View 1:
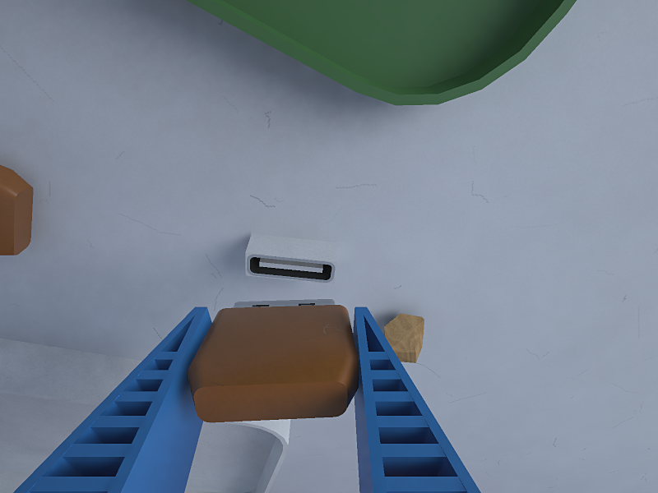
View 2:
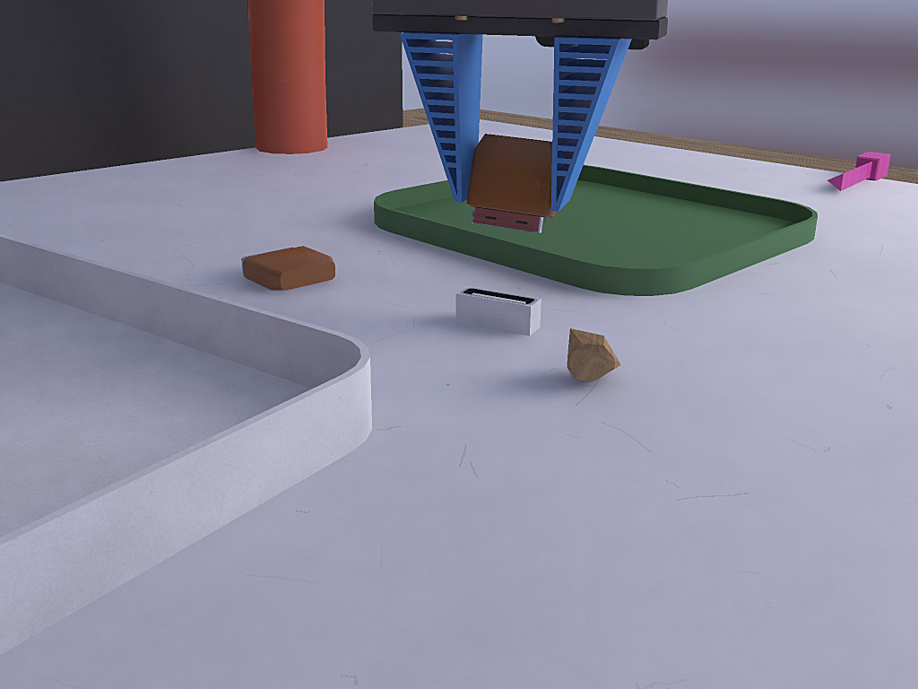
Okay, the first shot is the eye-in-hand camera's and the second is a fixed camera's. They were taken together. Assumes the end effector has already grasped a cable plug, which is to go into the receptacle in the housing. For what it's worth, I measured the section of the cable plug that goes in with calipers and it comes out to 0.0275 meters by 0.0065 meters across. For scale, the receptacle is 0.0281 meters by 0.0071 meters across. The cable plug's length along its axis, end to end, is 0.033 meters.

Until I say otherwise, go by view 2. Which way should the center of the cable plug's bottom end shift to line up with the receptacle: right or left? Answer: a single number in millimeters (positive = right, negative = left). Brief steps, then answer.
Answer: Leading end at x=507, y=228, receptacle at x=498, y=296
Gap along the axis ≈ 25.2 mm
Pushed straight in, it lands at x=505, y=292
Its miss has a component of 6.7 px right
Scale that way ≈ 2.6 px/mm
Offset = 6.7 / 2.6 = 2.6 mm
=> -2.6
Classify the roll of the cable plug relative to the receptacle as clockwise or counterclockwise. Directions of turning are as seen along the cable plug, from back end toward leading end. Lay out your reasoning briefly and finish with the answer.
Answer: Across its leading end, its midline runs from x=472, y=223 to x=542, y=233
Matched to the receptacle, that would run from x=474, y=223 to x=541, y=233
So it's rolled about 7° counterclockwise
=> counterclockwise
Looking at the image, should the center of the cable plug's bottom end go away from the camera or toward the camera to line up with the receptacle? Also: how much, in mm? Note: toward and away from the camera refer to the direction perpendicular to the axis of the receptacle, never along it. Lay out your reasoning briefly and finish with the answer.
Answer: View 2: leading end at x=507, y=228, receptacle at x=498, y=296
View 1: leading end at x=285, y=310, receptacle at x=291, y=268
Let g be the gap along the axis, d the offset away from view 2's camera, and s the offset to the right in view 2
s ≈ 2.6 mm
In view 2 it looks 25.5 mm out along the axis: 0.95 g + 0.32 d = 25.5
In view 1 it looks 11.5 mm out along the axis: 0.63 g - 0.69 d - 0.34 s = 11.5
Solving: g = 25.2 mm, d = 5.0 mm
=> 5.0 mm toward
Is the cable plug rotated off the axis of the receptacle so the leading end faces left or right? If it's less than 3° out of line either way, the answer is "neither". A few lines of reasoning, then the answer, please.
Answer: Leading end at x=507, y=228
30 mm back along its center line: x=519, y=148
If it were straight, that would be at x=509, y=148
The difference has a component of 10.2 px right
At about 2.71 px/mm, that's 10.2 / 2.71 = 3.8 mm
Its back end leans asin(3.8 / 30) = 7° that way, so its leading end points left
=> left
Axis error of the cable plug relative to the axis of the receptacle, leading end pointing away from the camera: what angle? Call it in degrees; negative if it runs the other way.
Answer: -15
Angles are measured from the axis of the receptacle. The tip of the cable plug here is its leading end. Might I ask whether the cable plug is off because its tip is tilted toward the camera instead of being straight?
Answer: Yes
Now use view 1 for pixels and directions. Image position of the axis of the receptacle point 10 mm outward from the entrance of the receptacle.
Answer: x=288, y=288
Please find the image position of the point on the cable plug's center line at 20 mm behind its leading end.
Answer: x=278, y=356
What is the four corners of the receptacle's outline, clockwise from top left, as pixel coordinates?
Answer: x=250, y=256, x=332, y=265, x=329, y=280, x=250, y=272
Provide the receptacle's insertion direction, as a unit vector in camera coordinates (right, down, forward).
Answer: [0.00, -0.58, 0.81]
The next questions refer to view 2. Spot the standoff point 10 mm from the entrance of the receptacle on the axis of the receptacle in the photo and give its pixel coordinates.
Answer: x=499, y=271
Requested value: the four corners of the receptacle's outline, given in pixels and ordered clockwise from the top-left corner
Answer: x=461, y=293, x=469, y=287, x=536, y=299, x=528, y=304
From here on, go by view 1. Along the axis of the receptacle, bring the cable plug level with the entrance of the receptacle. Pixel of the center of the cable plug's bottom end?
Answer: x=292, y=255
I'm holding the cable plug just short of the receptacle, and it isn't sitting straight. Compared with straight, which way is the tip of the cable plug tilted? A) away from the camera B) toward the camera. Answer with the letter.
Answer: A
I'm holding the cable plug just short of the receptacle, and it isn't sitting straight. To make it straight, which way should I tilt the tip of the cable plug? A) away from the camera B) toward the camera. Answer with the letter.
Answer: B
